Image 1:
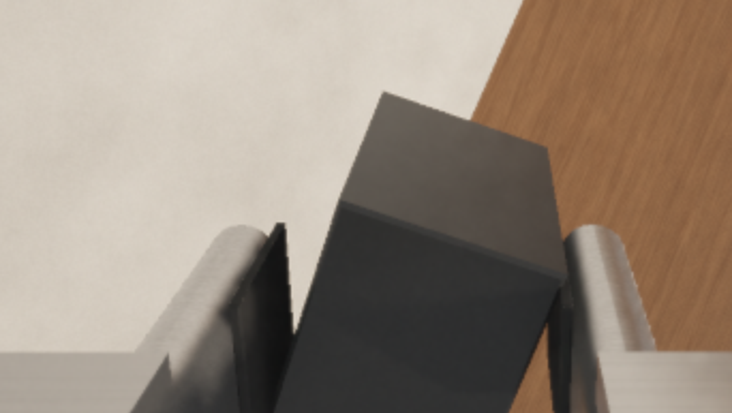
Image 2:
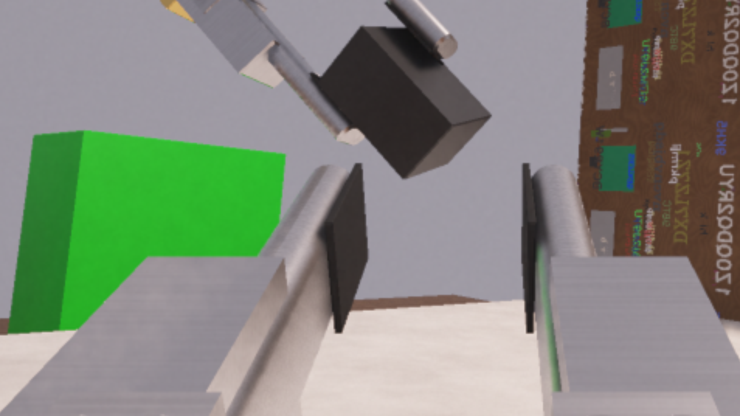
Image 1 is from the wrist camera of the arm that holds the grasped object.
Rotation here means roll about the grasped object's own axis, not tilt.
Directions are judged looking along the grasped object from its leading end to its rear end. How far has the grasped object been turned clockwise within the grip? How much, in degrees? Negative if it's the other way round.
-19.8
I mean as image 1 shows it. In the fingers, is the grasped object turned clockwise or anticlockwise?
Clockwise
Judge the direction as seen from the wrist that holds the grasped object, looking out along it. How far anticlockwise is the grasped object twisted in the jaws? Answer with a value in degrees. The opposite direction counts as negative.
-19.8
